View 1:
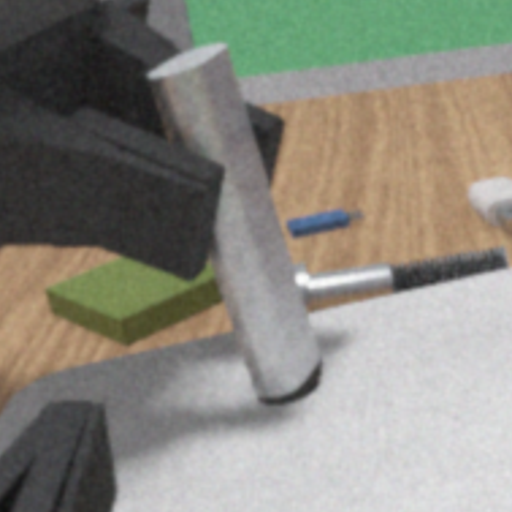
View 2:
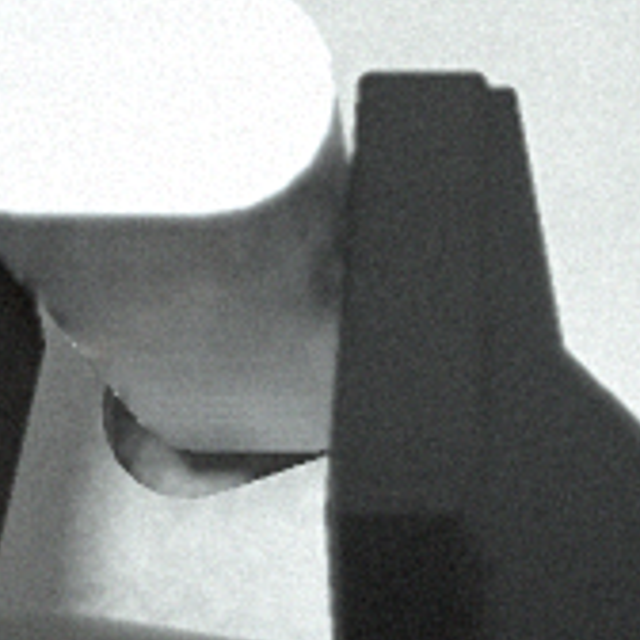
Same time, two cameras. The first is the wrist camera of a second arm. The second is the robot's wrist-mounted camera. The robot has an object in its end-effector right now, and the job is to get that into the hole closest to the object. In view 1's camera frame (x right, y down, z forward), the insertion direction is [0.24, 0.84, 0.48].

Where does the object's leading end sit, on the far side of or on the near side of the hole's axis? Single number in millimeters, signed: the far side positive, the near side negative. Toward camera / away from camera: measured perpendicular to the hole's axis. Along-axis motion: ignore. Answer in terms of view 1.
-0.9
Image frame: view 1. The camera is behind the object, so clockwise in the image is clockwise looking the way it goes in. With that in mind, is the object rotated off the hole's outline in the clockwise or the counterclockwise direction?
It's rotated off in the clockwise direction.
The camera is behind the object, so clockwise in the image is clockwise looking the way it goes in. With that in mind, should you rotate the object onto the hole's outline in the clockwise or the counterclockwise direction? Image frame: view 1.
Rotate it in the counterclockwise direction.
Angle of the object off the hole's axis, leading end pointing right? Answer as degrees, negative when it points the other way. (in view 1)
0
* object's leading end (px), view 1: [287, 373]
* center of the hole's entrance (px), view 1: [290, 379]
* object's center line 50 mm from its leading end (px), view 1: [213, 141]
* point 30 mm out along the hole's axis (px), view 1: [248, 247]
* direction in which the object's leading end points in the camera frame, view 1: [0.24, 0.84, 0.48]
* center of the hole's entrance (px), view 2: [248, 383]
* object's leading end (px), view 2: [258, 374]
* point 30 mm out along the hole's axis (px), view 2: [199, 289]
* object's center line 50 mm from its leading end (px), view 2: [165, 185]
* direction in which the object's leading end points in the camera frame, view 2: [0.00, 0.45, 0.89]
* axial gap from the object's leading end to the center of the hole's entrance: 2.0 mm
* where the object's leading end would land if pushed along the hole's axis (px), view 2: [261, 379]
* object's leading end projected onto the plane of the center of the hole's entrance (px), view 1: [290, 381]
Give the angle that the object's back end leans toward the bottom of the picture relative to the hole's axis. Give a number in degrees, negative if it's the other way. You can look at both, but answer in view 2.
0
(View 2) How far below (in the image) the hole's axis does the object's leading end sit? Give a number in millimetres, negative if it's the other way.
-0.3
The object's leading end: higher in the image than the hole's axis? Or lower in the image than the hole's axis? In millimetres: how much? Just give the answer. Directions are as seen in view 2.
higher, 0.3 mm
